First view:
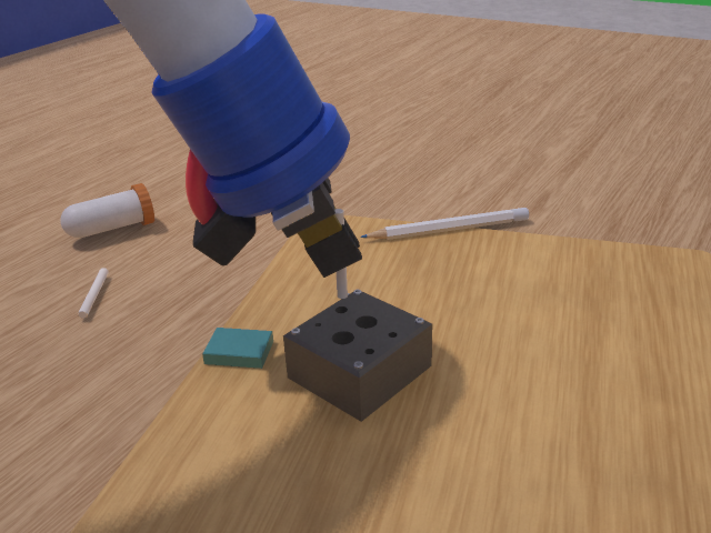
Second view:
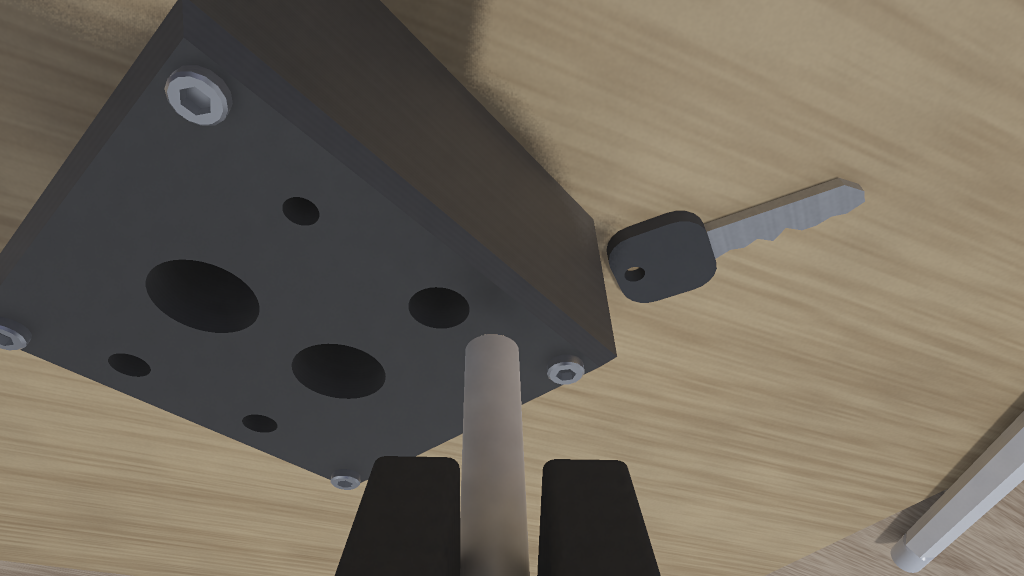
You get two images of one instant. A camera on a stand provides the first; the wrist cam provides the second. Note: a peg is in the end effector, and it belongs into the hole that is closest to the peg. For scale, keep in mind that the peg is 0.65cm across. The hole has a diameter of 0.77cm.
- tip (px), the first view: [342, 296]
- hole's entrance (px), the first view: [341, 309]
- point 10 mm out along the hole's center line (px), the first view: [340, 296]
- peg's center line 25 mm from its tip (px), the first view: [340, 261]
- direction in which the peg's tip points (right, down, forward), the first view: [0.03, 0.87, 0.49]
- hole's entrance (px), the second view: [439, 308]
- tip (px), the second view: [492, 348]
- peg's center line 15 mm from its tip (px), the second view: [493, 461]
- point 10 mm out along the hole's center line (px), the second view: [432, 372]
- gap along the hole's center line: 5.2 mm
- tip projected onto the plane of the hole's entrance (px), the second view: [492, 316]
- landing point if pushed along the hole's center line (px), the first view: [342, 303]
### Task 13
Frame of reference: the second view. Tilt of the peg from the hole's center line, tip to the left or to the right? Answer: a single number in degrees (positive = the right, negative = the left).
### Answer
-1
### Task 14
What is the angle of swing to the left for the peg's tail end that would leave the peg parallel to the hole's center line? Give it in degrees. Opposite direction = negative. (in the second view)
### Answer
1
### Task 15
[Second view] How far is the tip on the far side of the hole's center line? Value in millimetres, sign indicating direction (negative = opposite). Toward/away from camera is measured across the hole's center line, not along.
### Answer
0.9
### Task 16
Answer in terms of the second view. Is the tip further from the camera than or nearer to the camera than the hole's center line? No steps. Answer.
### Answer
further
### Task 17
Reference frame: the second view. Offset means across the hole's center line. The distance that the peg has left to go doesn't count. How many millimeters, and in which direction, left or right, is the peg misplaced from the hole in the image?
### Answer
6.9 mm, right
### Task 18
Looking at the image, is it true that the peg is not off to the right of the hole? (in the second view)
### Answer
No
